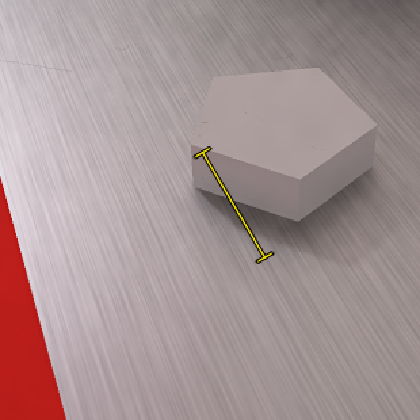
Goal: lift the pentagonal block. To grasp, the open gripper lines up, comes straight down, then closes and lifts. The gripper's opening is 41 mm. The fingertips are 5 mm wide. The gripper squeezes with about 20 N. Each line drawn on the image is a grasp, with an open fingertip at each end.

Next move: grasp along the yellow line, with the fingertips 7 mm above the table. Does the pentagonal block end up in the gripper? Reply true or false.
false
